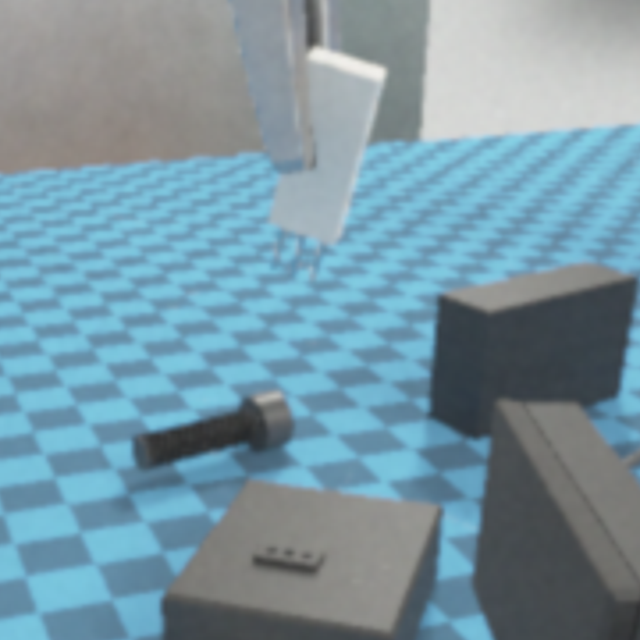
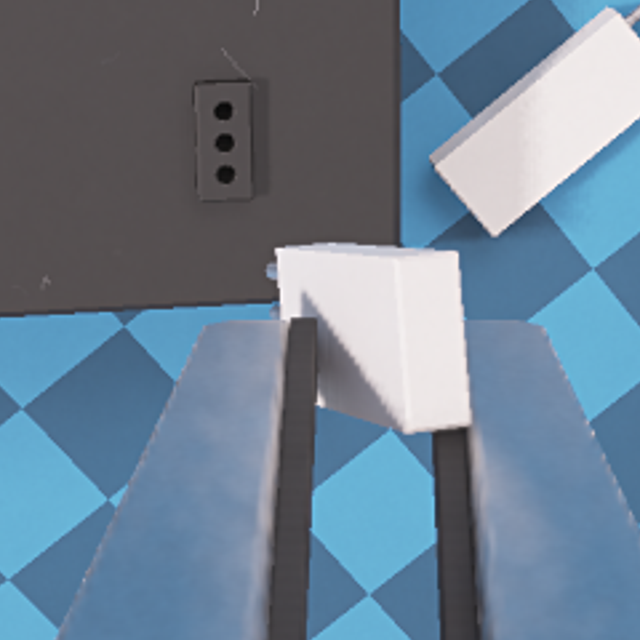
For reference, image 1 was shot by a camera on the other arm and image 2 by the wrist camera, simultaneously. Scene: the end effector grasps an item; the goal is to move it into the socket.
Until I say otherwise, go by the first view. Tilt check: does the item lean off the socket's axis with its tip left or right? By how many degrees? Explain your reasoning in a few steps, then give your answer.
Tip at (293, 275)
30 mm back along its center line: (335, 105)
If it were straight, that would be at (296, 87)
The difference has a component of 39.3 px right
At about 6.47 px/mm, that's 39.3 / 6.47 = 6.1 mm
Its back end leans asin(6.1 / 30) = 12° that way, so its tip points left
Answer: 12° left
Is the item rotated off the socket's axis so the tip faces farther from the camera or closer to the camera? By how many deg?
15° farther
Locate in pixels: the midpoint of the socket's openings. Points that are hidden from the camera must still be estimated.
(288, 552)
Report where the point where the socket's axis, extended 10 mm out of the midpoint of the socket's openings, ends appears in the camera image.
(289, 506)
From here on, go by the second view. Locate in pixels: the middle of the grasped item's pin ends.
(277, 313)
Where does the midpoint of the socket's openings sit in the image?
(225, 143)
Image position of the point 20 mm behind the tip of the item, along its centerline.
(354, 327)
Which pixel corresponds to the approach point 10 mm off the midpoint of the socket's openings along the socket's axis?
(233, 168)
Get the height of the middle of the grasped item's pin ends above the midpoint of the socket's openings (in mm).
54.5
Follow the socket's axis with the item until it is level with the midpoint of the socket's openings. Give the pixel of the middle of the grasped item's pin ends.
(225, 144)
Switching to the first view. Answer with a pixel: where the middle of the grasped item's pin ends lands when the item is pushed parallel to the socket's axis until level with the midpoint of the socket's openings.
(288, 552)
